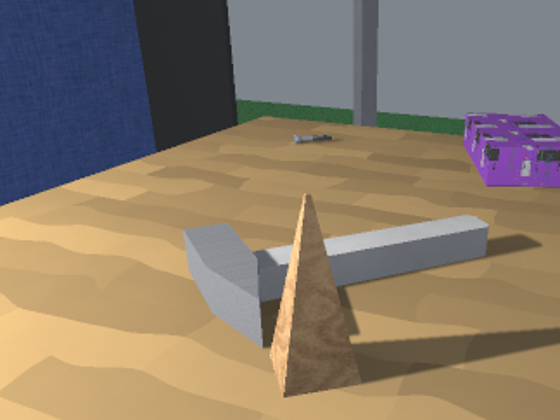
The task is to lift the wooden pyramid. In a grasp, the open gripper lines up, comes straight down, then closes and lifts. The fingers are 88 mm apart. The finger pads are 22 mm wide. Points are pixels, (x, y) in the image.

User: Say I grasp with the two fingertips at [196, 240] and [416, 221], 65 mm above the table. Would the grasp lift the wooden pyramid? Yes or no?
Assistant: Yes
